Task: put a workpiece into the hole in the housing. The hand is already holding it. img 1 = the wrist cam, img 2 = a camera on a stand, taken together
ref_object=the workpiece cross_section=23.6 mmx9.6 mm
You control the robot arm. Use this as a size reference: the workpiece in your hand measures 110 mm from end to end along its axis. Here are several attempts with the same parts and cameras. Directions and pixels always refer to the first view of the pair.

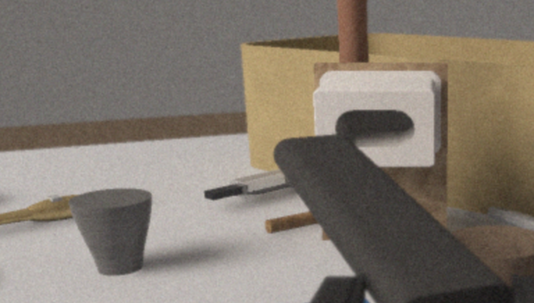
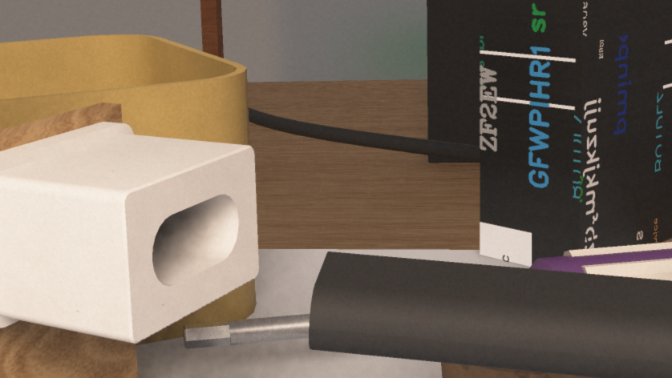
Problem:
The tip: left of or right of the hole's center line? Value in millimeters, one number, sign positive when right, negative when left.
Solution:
-15.6
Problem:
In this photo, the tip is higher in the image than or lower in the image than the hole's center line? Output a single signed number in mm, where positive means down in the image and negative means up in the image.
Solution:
0.9
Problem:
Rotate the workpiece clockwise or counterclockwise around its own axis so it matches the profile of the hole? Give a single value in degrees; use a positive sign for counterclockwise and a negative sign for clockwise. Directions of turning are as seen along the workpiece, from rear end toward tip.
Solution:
0
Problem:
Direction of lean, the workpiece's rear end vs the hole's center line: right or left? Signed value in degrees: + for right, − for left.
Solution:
21
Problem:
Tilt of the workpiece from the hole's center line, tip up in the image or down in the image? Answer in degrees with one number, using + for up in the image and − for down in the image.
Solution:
4
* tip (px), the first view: (313, 152)
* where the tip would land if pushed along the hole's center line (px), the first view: (327, 131)

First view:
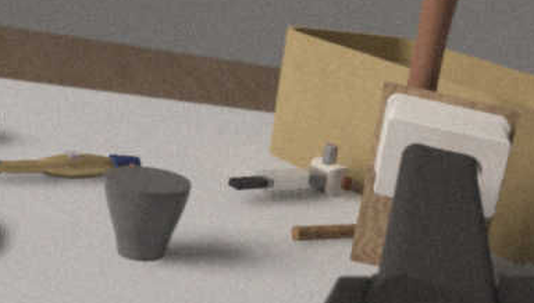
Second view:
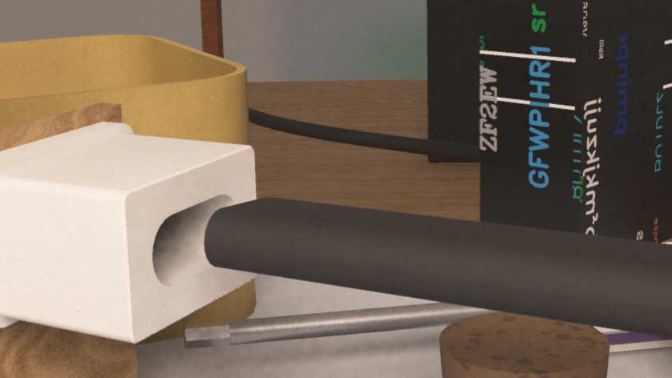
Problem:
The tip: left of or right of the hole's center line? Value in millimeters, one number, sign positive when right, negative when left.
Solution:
-0.9
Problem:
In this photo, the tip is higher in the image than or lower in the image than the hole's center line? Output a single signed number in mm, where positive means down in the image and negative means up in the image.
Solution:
-3.4
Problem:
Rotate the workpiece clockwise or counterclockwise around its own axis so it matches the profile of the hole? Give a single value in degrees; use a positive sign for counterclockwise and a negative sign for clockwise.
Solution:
6
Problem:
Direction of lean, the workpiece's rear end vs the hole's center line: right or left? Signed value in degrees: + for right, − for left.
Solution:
0
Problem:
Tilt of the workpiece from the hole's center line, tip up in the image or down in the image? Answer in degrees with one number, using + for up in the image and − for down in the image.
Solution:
0
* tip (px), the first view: (439, 165)
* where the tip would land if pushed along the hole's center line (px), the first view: (439, 157)
